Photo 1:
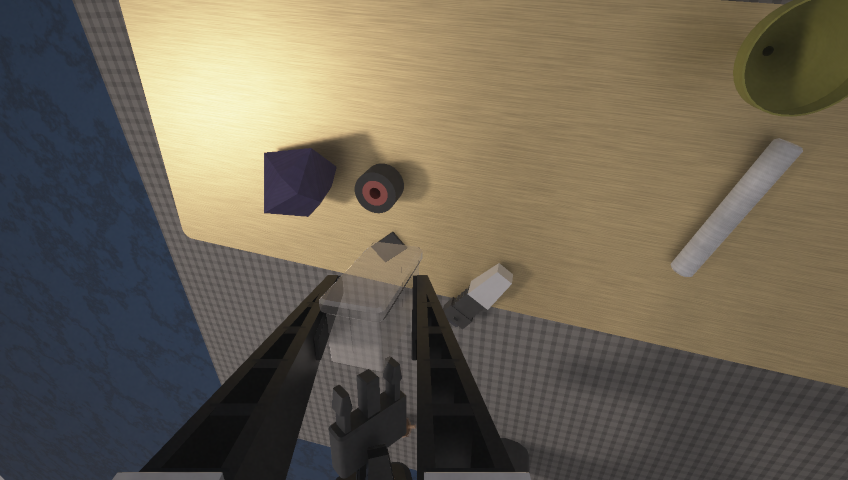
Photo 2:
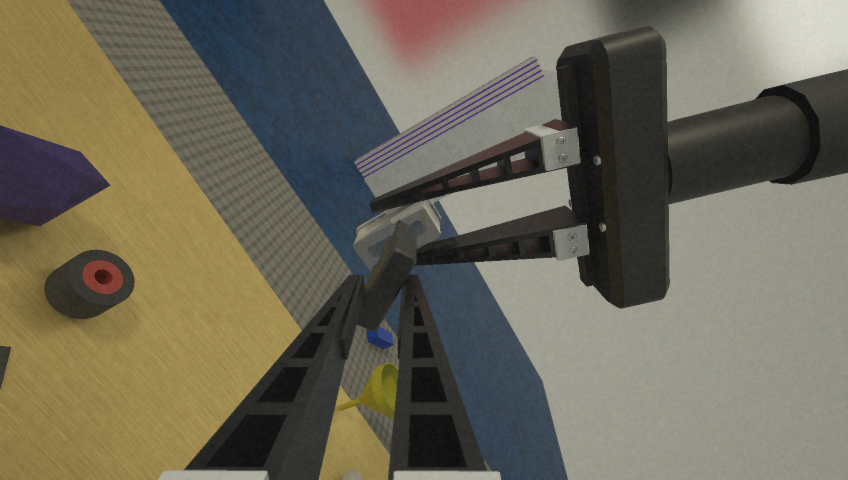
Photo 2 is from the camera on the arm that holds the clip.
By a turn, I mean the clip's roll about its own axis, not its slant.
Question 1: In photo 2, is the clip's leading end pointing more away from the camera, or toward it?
Away

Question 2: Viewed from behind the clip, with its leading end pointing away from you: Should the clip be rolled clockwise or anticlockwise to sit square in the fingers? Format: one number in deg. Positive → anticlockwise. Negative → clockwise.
+29
